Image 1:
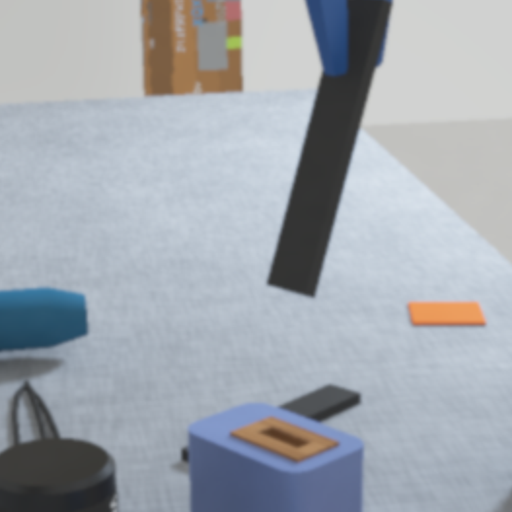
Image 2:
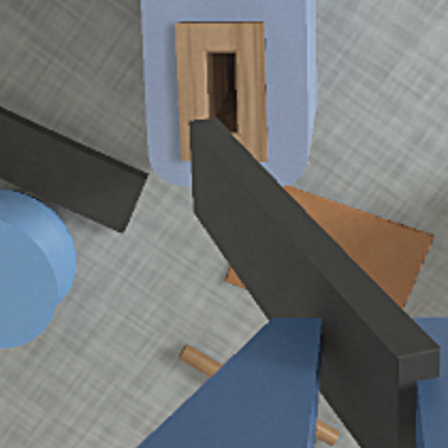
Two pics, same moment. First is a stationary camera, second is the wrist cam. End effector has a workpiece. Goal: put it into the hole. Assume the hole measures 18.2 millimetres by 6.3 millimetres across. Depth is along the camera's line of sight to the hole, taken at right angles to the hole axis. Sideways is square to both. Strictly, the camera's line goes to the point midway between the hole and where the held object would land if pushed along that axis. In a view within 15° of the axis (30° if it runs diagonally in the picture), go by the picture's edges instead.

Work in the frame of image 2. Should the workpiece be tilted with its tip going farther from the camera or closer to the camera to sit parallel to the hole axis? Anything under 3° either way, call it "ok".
Closer
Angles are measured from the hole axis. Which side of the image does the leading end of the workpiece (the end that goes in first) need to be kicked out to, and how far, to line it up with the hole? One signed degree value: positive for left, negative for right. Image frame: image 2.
-19°
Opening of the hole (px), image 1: x=284, y=436
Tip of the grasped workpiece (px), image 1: x=290, y=291
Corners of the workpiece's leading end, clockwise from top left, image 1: x=265, y=284, x=276, y=287, x=314, y=298, x=304, y=296
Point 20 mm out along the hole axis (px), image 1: x=283, y=378
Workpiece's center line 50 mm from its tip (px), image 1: x=332, y=132
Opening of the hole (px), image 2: x=221, y=93
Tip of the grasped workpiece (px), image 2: x=204, y=165
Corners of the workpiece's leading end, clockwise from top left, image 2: x=188, y=120, x=216, y=117, x=219, y=208, x=192, y=211
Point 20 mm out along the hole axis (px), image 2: x=209, y=119
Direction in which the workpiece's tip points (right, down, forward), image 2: [-0.33, -0.14, 0.93]
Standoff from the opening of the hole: 48.0 mm
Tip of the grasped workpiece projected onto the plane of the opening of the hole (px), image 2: x=234, y=93
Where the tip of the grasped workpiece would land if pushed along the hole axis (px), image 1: x=290, y=434
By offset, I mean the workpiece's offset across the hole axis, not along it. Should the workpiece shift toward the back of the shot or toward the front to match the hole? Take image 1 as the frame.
Toward the front
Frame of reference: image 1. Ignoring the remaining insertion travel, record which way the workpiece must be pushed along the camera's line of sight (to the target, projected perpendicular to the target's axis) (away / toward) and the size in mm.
Toward, 2.0 mm
